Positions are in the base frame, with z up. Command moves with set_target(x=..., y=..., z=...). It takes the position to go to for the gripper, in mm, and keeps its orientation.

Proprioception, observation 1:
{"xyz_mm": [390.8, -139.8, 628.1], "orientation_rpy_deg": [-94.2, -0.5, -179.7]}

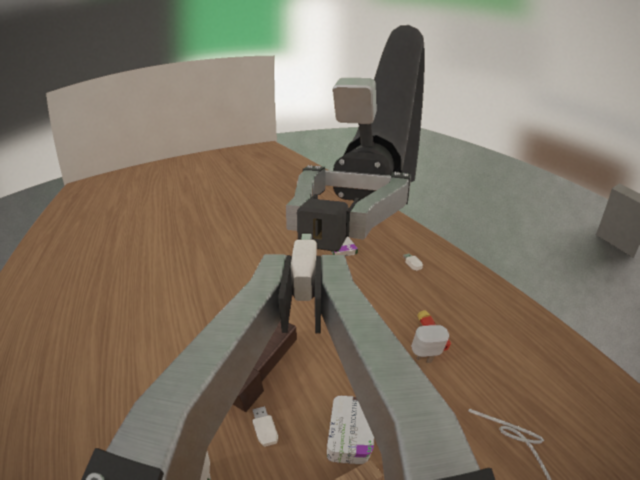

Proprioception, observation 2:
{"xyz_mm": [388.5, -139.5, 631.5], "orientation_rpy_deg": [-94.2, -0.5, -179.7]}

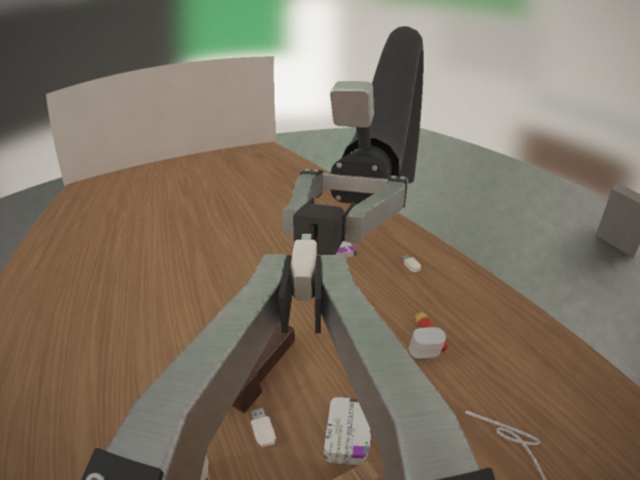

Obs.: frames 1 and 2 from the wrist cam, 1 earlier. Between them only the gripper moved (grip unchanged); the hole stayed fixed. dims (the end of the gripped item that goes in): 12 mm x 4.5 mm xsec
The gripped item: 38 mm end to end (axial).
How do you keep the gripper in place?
set_target(x=388.5, y=-139.5, z=631.5)
